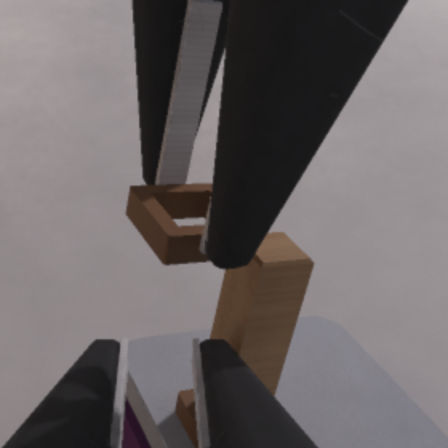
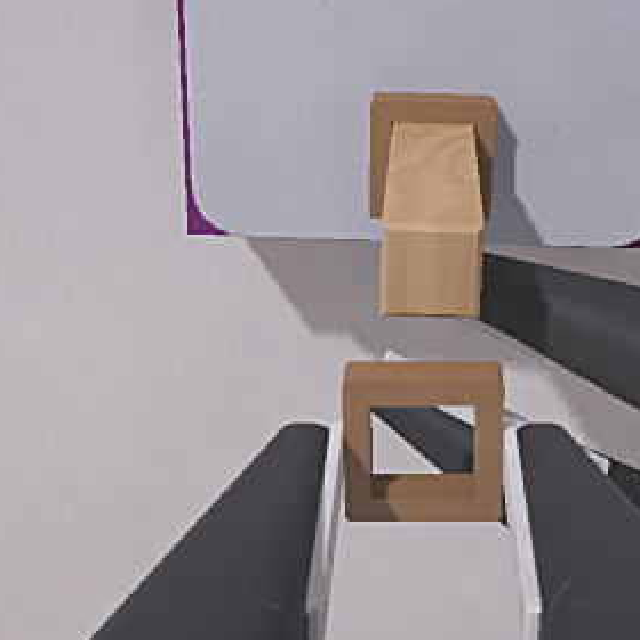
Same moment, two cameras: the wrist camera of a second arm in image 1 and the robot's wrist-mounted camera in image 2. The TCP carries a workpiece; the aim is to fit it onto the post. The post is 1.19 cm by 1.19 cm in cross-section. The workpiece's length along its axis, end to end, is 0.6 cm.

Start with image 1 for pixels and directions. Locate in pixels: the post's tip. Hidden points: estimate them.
(273, 246)

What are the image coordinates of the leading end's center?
(188, 235)

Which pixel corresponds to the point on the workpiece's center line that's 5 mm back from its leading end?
(194, 211)

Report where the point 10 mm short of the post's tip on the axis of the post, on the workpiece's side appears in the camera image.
(285, 200)

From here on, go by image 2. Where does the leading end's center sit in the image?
(423, 429)

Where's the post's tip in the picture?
(431, 273)

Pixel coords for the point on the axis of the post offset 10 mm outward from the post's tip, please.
(431, 308)

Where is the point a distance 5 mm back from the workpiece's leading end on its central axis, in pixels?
(423, 449)

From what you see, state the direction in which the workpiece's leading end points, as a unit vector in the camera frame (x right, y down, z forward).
[0.00, -0.36, 0.93]

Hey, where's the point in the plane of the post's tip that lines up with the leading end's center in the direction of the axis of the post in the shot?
(423, 414)

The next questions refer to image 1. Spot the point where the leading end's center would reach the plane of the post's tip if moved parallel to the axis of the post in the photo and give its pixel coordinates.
(185, 252)

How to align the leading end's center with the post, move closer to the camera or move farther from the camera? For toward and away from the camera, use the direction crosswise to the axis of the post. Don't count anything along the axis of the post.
Farther

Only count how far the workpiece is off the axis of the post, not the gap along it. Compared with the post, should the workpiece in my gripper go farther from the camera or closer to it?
It should go farther from the camera.

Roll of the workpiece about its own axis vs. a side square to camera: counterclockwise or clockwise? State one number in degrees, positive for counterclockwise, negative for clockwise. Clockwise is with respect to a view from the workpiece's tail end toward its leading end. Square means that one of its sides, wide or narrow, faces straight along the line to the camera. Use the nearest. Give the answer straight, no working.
31.4

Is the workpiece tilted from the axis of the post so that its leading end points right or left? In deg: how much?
1.3° left

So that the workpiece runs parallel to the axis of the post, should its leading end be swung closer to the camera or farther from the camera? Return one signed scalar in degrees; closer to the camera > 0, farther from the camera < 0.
-0.4

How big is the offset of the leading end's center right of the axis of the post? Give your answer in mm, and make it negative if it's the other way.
-16.1

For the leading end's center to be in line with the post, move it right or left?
Right

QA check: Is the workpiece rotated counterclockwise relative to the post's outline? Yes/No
Yes

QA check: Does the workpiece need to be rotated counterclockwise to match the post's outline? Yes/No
No
